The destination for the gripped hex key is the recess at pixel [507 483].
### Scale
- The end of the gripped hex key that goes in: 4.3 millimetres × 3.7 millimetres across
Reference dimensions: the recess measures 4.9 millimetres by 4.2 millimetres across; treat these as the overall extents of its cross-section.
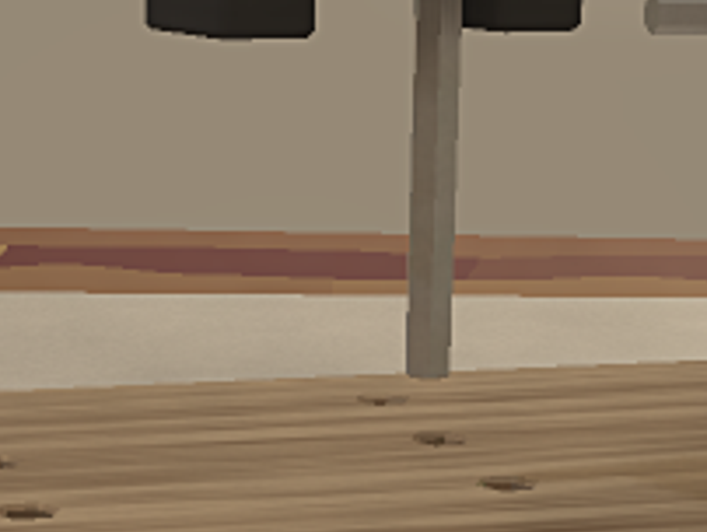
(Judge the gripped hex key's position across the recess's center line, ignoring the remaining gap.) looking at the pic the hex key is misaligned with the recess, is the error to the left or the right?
to the left
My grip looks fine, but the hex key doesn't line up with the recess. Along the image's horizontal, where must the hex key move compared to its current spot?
To the right of it.
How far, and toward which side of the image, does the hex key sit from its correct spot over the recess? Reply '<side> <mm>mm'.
left 7.4mm
